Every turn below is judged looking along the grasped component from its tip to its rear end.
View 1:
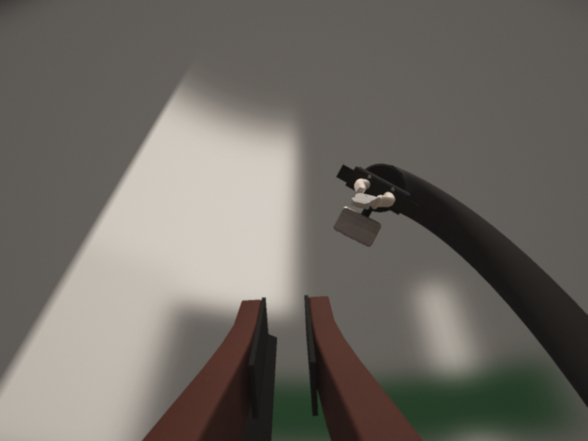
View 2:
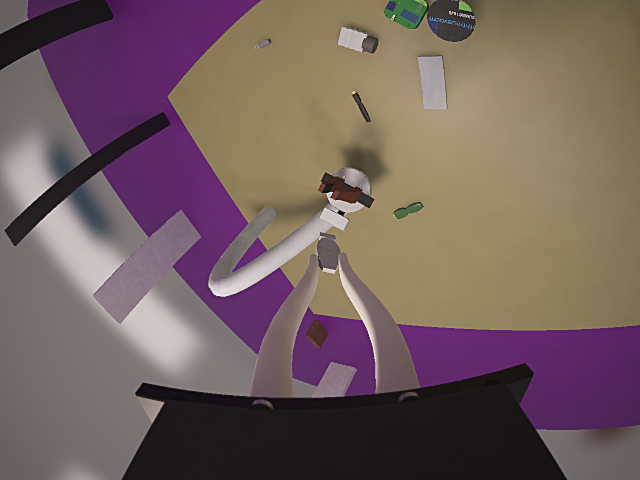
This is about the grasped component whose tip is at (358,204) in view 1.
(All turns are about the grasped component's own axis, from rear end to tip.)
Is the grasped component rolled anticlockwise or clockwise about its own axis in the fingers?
Anticlockwise
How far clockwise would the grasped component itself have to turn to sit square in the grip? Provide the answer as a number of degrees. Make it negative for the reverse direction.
16
